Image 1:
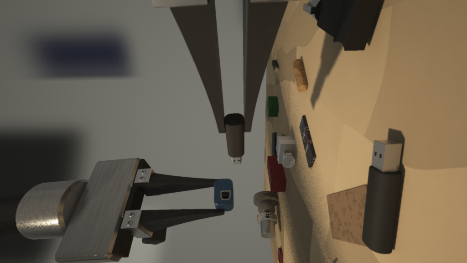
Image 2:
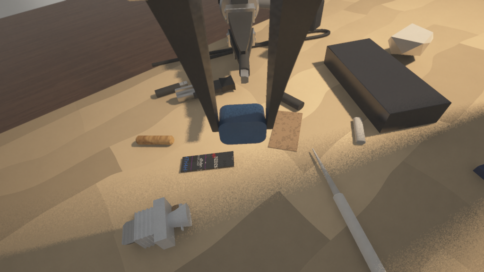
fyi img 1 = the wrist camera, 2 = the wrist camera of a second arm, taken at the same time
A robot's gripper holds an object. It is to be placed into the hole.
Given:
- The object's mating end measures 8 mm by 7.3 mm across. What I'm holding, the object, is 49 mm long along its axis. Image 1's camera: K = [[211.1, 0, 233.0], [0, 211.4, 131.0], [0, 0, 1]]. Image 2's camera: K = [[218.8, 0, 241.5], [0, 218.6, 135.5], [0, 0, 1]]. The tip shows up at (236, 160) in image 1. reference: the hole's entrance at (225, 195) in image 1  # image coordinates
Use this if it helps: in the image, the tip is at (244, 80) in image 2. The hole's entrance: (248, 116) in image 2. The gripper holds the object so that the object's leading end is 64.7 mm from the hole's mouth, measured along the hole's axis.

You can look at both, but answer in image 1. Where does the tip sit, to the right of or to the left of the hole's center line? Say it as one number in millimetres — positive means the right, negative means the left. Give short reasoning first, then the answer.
Tip at (236, 160), hole at (225, 195)
Gap along the axis ≈ 64.7 mm
Pushed straight in, it lands at (238, 194)
Its miss has a component of 12.7 px to the right
Scale that way ≈ 0.97 px/mm
Offset = 12.7 / 0.97 = 13.1 mm
=> 13.1

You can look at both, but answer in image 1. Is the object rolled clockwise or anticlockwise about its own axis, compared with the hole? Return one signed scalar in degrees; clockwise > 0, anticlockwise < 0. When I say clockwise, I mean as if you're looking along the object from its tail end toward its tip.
0

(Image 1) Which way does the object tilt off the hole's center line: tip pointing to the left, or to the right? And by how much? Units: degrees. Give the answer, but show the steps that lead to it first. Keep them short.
Tip at (236, 160)
30 mm back along its center line: (235, 137)
If it were straight, that would be at (235, 136)
The difference has a component of 0.5 px to the left
At about 1.45 px/mm, that's 0.5 / 1.45 = 0.3 mm
Its tail end leans asin(0.3 / 30) = 1° that way, so its tip points to the right
=> 1° right
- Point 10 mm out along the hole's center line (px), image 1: (224, 190)
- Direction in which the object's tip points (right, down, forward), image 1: [0.04, 0.63, 0.78]
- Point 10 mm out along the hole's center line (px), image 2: (247, 107)
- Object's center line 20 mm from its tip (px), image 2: (244, 68)
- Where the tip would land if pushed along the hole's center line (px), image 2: (248, 129)
